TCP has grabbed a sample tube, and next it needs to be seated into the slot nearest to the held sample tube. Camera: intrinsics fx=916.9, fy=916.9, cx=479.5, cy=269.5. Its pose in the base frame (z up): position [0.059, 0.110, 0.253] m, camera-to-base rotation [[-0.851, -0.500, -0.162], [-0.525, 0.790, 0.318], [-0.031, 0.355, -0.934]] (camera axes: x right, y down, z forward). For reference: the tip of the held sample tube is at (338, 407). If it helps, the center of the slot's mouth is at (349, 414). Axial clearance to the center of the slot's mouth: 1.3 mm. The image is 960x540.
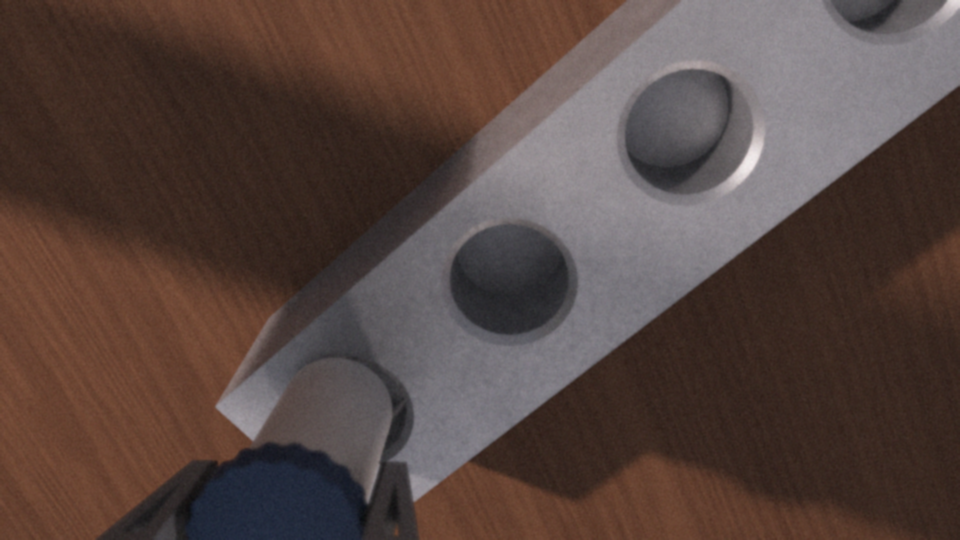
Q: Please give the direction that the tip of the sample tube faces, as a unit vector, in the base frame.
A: [-0.05, 0.08, -1.00]
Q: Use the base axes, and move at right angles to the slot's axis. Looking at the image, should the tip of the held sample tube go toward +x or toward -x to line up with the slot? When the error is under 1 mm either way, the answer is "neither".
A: -x
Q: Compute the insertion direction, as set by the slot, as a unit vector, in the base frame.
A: [0.00, 0.00, -1.00]
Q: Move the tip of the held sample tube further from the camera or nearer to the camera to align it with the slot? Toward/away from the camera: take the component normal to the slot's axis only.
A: Further
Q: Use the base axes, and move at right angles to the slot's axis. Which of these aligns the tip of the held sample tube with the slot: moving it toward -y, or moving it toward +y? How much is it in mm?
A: 1 mm +y
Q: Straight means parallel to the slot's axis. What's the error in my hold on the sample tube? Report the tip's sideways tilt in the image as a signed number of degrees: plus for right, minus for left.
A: 2°
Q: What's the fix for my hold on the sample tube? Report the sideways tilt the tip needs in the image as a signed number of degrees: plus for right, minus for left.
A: -2°
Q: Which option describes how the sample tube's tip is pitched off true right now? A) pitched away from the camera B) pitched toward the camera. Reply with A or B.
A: A
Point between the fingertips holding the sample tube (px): (300, 479)
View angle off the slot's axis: 31°
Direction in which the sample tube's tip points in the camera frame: [0.04, -0.27, 0.96]
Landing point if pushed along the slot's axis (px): (339, 404)
